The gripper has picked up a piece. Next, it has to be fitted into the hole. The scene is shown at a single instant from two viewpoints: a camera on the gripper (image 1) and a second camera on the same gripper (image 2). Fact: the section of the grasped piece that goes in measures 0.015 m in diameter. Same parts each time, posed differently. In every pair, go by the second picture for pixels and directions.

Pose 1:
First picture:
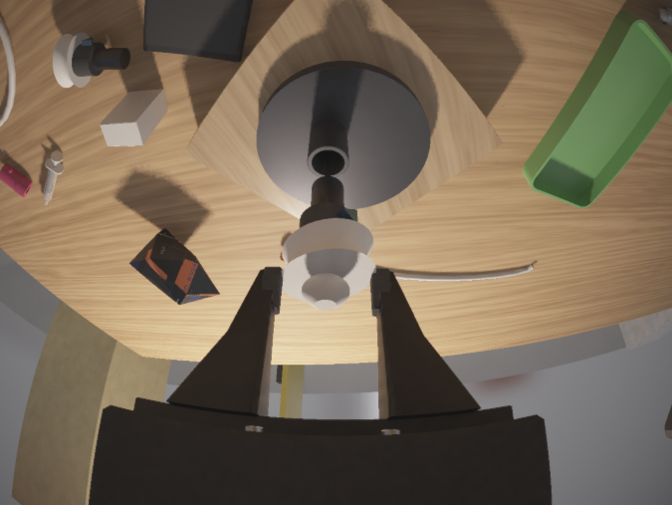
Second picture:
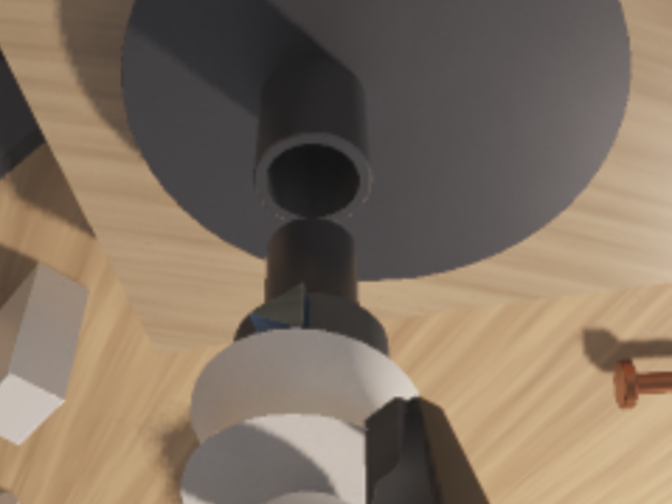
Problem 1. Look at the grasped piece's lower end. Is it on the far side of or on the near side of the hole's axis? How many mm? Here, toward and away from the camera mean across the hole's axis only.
0.0 mm

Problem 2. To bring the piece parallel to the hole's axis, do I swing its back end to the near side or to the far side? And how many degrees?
0°

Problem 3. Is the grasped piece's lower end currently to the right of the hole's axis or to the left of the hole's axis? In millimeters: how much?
0.0 mm
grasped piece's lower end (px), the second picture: (311, 249)

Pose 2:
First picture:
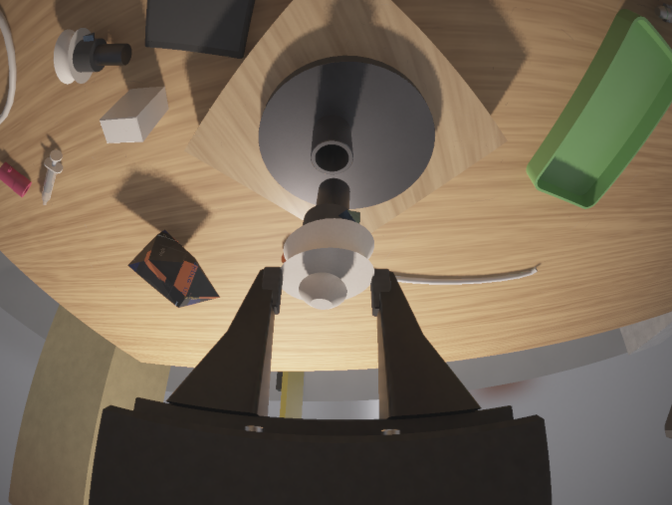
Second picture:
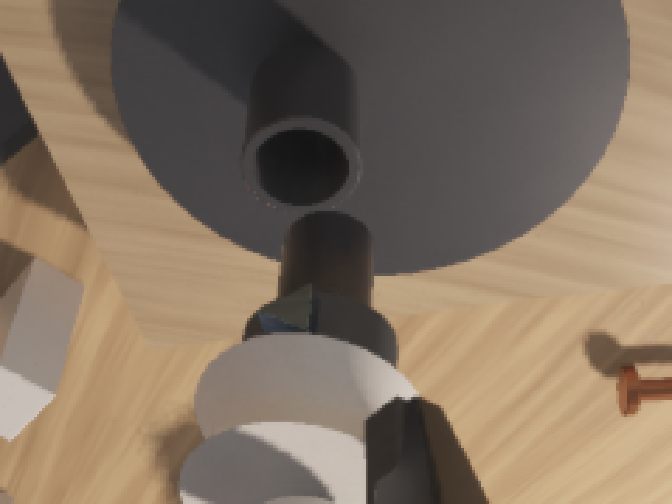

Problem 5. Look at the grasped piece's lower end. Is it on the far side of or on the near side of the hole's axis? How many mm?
2.2 mm to the far side

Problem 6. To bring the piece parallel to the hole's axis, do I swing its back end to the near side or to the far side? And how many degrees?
4° to the near side

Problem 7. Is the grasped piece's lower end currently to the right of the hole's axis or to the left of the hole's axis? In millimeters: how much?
5.4 mm right
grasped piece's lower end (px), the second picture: (329, 242)

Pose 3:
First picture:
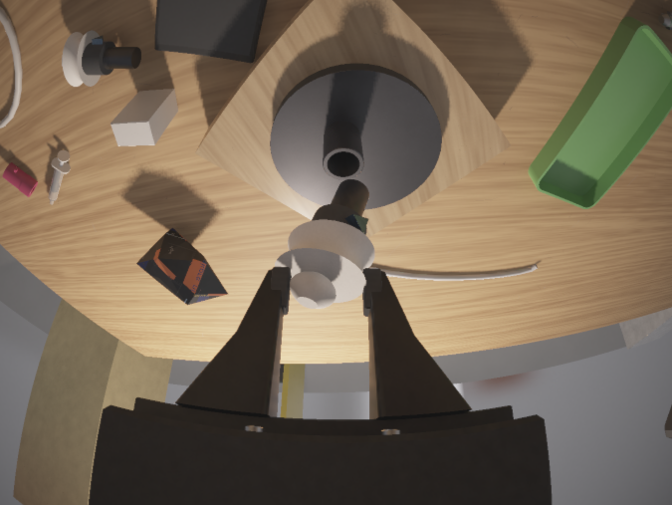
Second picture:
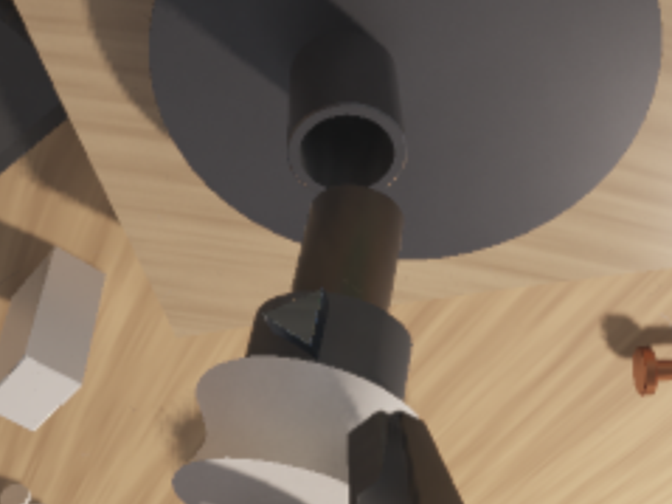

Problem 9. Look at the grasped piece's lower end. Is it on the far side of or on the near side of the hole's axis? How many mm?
4.6 mm to the near side

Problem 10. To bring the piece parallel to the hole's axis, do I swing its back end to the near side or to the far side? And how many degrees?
14° to the near side

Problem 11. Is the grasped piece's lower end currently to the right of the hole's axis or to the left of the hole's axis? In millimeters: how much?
1.4 mm right
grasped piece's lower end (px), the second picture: (357, 212)

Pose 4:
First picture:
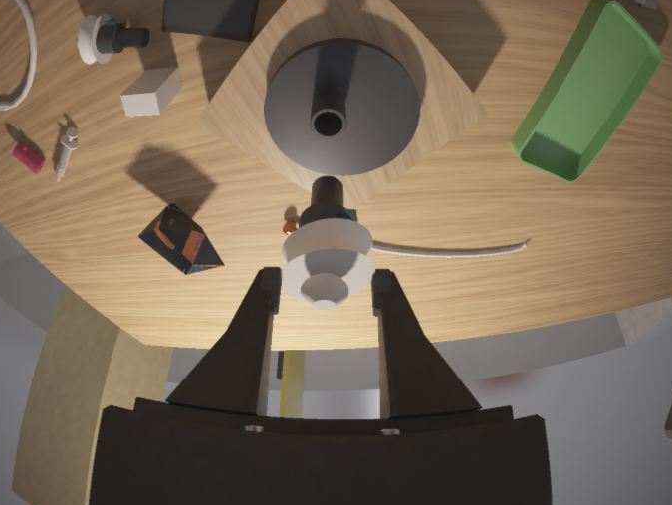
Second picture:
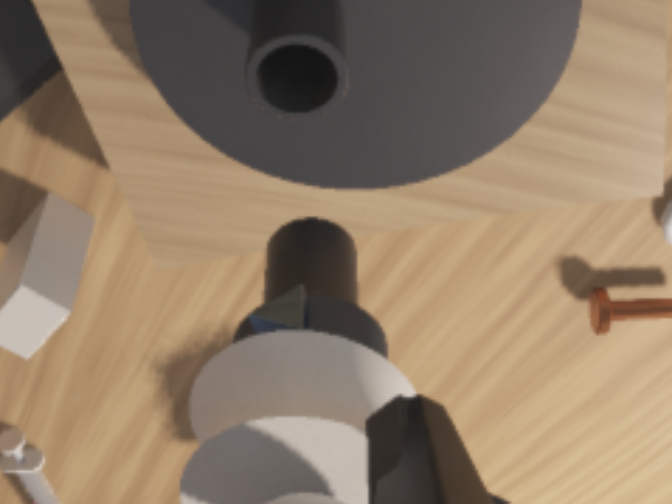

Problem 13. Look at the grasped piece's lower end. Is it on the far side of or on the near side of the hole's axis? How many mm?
2.0 mm to the far side

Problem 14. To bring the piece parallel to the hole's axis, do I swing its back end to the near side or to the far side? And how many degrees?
0°

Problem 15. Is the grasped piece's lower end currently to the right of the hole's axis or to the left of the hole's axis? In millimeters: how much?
3.4 mm right
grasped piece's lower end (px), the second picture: (311, 249)

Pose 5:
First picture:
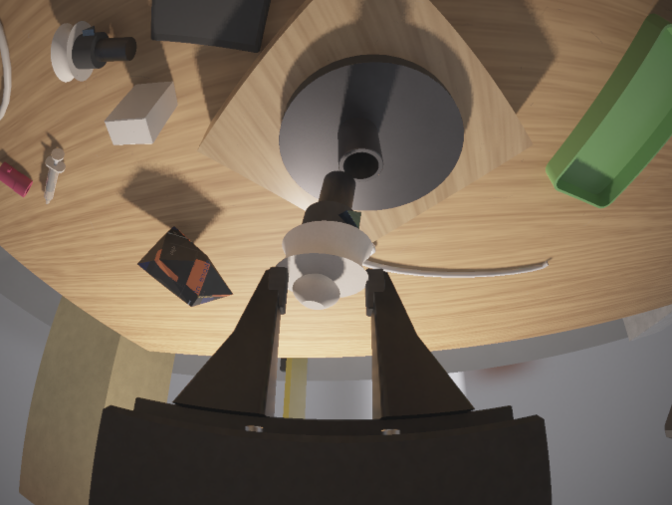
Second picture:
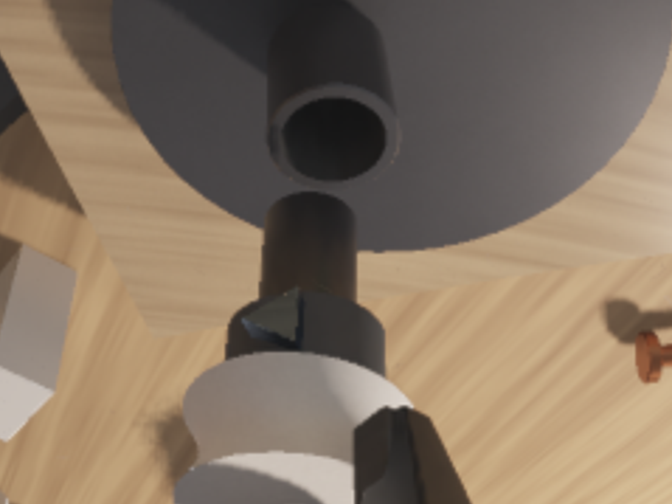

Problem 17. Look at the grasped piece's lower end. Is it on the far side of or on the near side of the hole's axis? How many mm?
9.4 mm to the far side

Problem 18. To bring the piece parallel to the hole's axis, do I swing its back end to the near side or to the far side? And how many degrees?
9° to the near side

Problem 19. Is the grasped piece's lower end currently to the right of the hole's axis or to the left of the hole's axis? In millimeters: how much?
4.4 mm left
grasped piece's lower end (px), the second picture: (311, 220)
